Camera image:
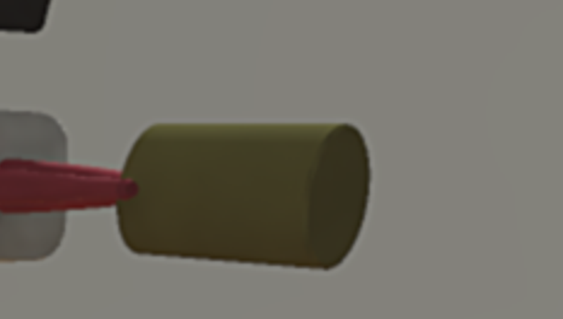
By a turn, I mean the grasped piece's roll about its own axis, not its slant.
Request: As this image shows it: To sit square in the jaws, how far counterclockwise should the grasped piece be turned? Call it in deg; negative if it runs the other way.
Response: 13
